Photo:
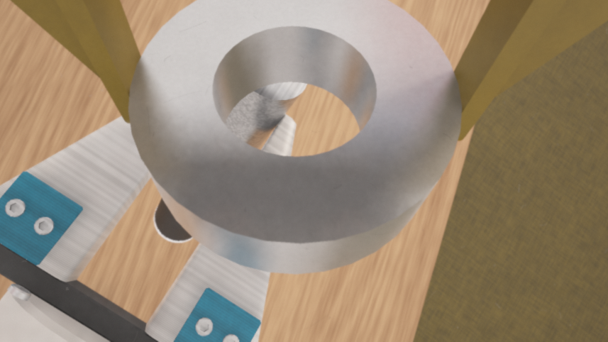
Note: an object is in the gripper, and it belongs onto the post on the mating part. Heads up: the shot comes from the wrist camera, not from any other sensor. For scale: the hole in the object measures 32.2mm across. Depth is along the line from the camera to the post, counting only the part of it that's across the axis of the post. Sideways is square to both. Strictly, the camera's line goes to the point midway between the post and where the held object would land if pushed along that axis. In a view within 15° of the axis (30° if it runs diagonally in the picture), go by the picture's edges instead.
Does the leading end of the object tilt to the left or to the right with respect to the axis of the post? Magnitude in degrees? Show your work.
Leading end at [291, 136]
10 mm back along its center line: [292, 111]
If it were straight, that would be at [310, 114]
The difference has a component of 16.1 px to the left
At about 4.67 px/mm, that's 16.1 / 4.67 = 3.4 mm
Its back end leans asin(3.4 / 10) = 20° that way, so its leading end points to the right
Final answer: 20° right
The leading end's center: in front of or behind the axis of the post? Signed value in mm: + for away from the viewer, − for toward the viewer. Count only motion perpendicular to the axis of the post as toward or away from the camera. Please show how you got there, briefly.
Leading end at [291, 136], post at [272, 65]
Gap along the axis ≈ 13.1 mm
Pushed straight on, it lands at [271, 159]
Its miss has a component of 76.6 px toward the viewer
Scale that way ≈ 2.88 px/mm
Offset = 76.6 / 2.88 = 26.6 mm
Final answer: -26.6
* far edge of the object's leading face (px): [344, 44]
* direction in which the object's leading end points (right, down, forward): [0.00, 0.50, 0.87]
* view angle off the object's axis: 32°
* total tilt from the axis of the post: 22°
